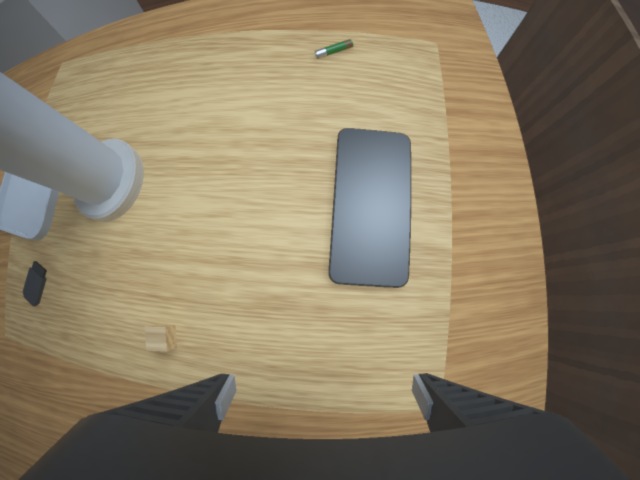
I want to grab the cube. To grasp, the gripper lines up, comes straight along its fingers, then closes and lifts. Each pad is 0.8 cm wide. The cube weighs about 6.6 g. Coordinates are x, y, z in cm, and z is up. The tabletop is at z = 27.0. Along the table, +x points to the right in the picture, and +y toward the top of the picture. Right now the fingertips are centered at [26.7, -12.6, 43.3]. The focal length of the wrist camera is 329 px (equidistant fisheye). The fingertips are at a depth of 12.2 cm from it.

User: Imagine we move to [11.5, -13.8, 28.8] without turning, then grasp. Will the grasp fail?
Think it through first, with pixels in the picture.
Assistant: Open fingertips: [126, 336] and [192, 343]
Their height above the table: 1.8 cm
Way in: clear.
The fingers overlap it by 0.6 cm from their tips.
Width at the pads: 2.2 cm
Once gripped, the pads press on it head-on.
Weight: about 6.6 g
Center of mass: [161, 337]
The pads can hold that.
Answer: No.
